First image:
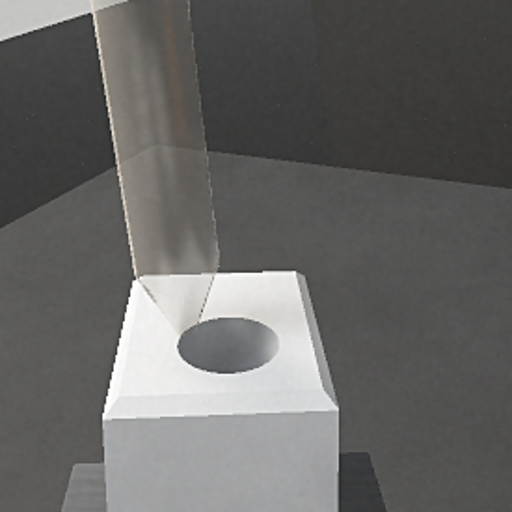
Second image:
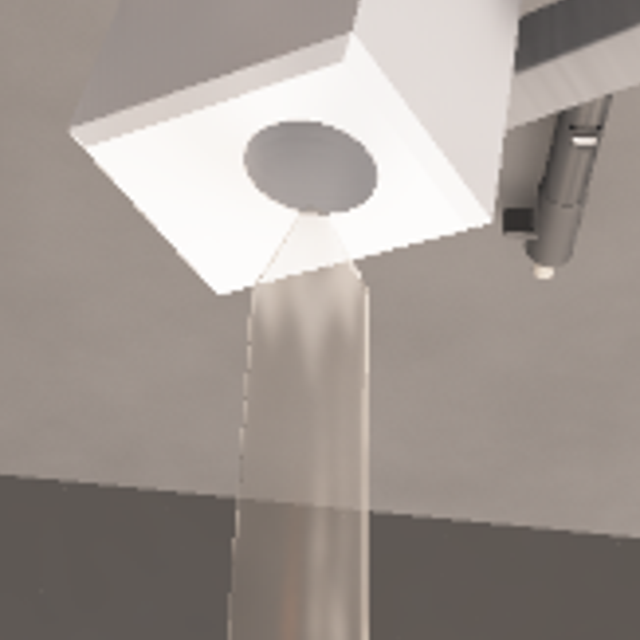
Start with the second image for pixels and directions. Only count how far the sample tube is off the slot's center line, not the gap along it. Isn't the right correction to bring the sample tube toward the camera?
Yes
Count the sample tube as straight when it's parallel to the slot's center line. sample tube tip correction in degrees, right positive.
9
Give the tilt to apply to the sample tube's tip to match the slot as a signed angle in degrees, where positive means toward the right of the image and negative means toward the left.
+9°
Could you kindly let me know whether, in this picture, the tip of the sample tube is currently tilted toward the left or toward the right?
The tip is tilted toward the left.
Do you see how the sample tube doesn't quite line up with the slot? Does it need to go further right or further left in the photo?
It needs to go further left.
